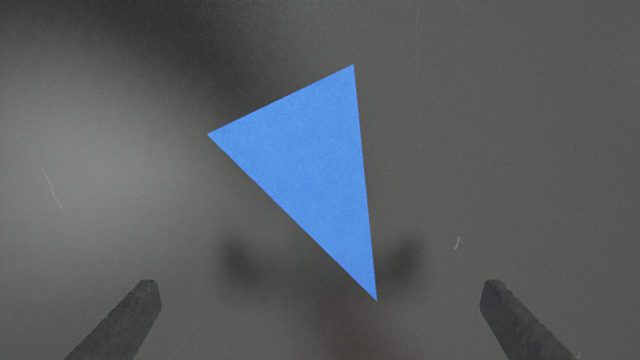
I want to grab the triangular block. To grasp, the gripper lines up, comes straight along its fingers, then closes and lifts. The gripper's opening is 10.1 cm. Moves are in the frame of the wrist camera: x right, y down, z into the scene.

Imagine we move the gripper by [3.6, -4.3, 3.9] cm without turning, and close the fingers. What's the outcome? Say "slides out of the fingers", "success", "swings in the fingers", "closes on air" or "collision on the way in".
collision on the way in

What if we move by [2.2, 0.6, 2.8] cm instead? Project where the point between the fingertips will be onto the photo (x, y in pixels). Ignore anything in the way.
[375, 286]

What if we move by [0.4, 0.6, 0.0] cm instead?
[334, 314]

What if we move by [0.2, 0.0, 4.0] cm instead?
[324, 264]

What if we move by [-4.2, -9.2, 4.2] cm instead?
[222, 50]

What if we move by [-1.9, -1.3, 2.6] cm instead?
[270, 239]
